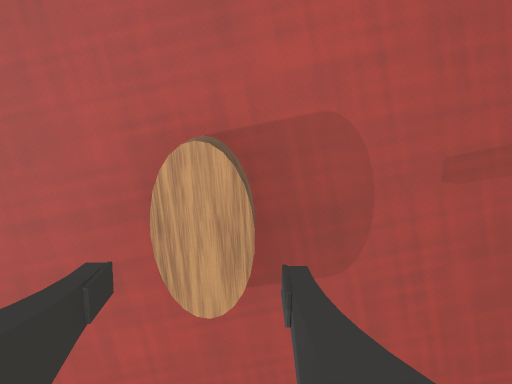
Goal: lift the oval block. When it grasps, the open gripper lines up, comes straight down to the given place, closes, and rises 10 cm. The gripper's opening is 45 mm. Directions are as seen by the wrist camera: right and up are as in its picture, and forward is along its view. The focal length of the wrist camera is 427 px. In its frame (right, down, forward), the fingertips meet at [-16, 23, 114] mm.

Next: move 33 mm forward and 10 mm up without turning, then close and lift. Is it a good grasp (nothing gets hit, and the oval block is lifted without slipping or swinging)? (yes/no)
yes

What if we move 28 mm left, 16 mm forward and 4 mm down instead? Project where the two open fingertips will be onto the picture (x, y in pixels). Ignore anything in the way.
[36, 280] and [184, 283]

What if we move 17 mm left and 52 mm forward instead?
[115, 250] and [230, 252]
